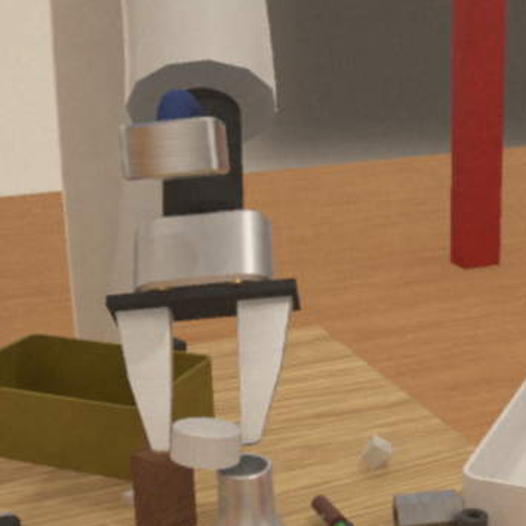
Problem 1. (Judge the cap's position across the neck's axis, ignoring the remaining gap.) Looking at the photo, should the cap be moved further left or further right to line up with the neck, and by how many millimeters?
Further right, 17.1 mm

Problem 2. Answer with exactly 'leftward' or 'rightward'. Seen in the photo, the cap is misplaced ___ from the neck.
leftward

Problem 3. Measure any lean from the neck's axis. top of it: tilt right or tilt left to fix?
left

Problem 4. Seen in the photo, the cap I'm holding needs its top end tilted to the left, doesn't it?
Yes

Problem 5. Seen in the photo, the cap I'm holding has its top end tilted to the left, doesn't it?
No

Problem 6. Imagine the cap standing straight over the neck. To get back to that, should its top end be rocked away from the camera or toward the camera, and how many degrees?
Toward the camera, 7 degrees.

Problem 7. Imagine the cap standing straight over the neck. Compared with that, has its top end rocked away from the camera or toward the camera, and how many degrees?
Away from the camera, 7 degrees.

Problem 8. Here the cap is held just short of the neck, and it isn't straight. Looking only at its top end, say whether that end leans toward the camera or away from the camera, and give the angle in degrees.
Away from the camera, 7°
